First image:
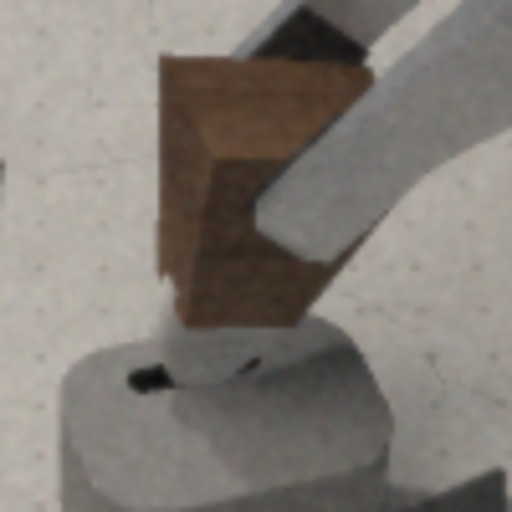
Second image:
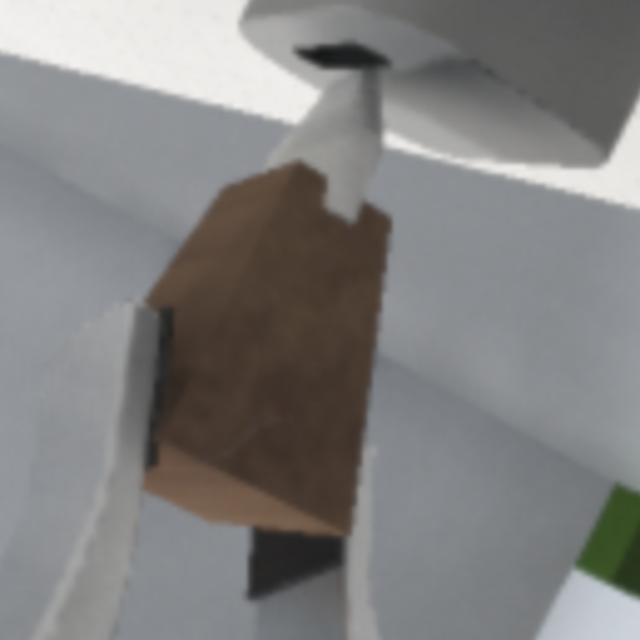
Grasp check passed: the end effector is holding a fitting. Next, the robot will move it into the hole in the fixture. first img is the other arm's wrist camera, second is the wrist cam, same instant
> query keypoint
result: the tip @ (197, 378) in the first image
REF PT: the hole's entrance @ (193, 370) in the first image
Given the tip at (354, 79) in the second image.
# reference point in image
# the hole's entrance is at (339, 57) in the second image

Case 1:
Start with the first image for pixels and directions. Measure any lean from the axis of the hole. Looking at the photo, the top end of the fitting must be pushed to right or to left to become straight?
left
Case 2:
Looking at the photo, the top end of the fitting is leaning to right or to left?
right
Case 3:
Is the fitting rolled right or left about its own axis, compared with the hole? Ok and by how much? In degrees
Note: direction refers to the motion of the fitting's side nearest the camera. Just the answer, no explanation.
left, 1 degree
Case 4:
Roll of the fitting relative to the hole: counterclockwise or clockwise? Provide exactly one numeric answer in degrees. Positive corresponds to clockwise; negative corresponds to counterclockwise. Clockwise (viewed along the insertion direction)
1
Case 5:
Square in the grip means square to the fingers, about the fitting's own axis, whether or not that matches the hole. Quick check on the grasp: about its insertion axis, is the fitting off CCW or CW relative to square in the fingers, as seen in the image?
CCW
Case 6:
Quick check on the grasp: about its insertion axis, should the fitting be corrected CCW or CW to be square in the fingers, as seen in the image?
CW
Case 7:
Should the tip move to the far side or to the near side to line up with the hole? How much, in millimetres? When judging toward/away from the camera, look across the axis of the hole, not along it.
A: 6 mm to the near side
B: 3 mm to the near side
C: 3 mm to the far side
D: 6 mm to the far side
C
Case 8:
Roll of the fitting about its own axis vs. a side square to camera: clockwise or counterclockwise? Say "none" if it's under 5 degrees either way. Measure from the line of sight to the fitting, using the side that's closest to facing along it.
counterclockwise
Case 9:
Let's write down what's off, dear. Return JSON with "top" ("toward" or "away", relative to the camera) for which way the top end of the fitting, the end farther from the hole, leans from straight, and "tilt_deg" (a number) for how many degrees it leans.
{"top": "away", "tilt_deg": 7}
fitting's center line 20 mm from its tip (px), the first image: (240, 258)
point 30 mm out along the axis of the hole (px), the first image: (203, 196)
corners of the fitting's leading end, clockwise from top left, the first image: (169, 374), (220, 373), (225, 383), (173, 384)
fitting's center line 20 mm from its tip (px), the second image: (279, 264)
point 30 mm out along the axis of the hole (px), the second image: (200, 341)
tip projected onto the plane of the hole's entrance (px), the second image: (359, 70)
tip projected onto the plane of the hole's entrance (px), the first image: (197, 384)
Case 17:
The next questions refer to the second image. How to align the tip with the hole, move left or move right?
left
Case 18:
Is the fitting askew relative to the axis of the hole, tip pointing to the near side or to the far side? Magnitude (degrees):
far side, 14 degrees
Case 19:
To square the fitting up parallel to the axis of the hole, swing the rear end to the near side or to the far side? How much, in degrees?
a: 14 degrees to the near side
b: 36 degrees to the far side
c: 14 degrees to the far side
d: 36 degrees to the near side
c
